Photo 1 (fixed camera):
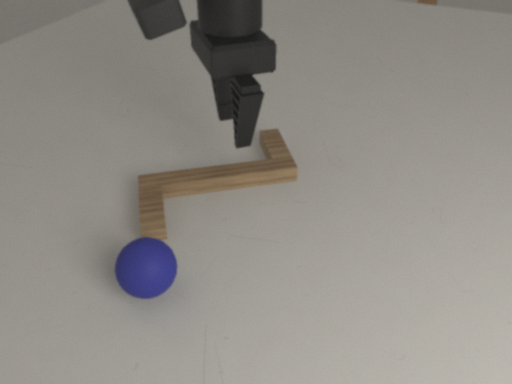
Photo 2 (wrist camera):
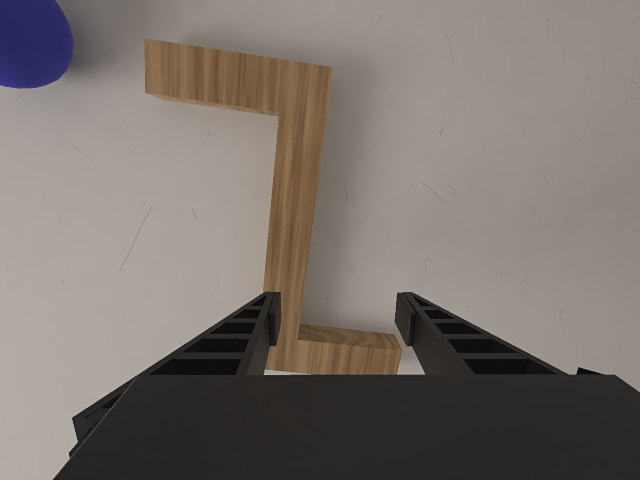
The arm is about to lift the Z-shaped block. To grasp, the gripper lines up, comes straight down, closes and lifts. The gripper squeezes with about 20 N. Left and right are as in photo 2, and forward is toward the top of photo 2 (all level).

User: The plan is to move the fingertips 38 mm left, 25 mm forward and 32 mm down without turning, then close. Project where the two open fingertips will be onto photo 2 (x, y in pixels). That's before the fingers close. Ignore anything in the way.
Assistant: (208, 227) and (303, 228)

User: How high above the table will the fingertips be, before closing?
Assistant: 9 mm

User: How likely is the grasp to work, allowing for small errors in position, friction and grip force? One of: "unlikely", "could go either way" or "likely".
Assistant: unlikely
